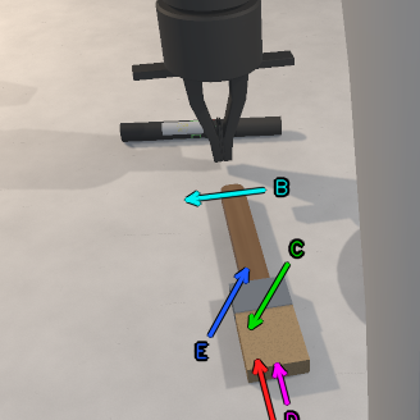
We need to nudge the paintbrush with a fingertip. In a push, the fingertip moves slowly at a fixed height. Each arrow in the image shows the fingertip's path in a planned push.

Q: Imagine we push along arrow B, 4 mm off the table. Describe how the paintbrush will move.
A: It slides, and turns counterclockwise by about 20° (seen from above).
